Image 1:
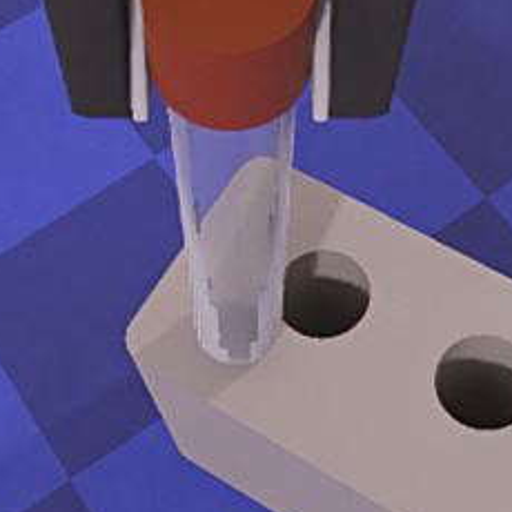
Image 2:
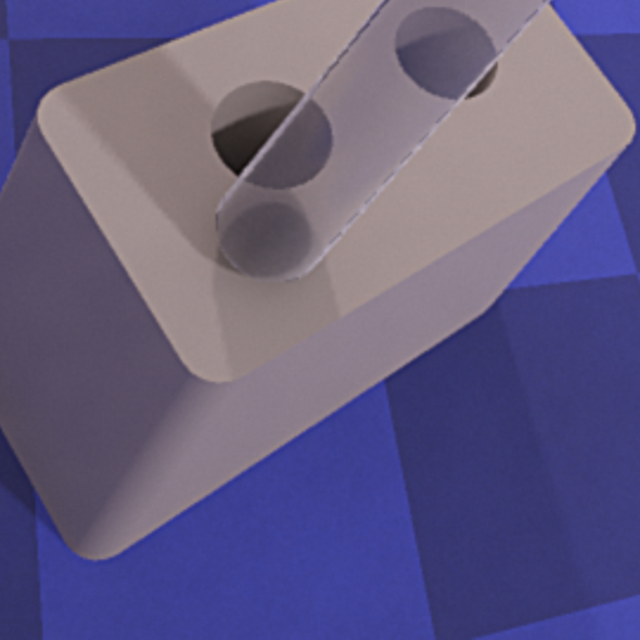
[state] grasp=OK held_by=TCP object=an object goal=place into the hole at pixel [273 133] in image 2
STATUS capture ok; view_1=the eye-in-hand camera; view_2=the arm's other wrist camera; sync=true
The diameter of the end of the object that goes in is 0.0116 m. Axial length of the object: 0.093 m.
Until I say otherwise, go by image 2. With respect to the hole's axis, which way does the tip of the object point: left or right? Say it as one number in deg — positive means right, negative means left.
-5

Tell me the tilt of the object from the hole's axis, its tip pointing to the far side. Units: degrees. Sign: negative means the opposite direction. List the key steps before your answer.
If it were straight, the object would be seen about 33° from end-on
It's seen about 40° from end-on
Its upper end leans 40 - 33 = 7° to the far side, so its tip points to the near side
Answer: -7

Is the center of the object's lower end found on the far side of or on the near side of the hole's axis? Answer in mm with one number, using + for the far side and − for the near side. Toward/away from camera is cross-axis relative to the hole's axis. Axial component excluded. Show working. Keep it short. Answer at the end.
Image 2: tip at (266, 234), hole at (273, 133)
Image 1: tip at (237, 324), hole at (322, 293)
Let g be the gap along the axis, d the offset away from image 2's camera, and s the offset to the right in image 2
s ≈ 4.9 mm
In image 2 it looks -8.6 mm out along the axis: 0.58 g + 0.81 d - 0.02 s = -8.6
In image 1 it looks -11.9 mm across the axis (right is positive): 0.98 d - 0.2 s = -11.9
Solving: g = 0.9 mm, d = -11.1 mm
Answer: -11.1
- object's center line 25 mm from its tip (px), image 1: (236, 263)
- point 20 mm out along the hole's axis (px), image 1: (311, 229)
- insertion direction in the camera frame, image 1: [0.11, 0.51, 0.85]
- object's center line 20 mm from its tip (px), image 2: (362, 121)
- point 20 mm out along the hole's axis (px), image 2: (338, 26)
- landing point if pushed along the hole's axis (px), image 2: (263, 239)
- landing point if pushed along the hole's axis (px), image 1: (238, 326)

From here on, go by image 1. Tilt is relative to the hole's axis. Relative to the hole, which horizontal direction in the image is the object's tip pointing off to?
Left
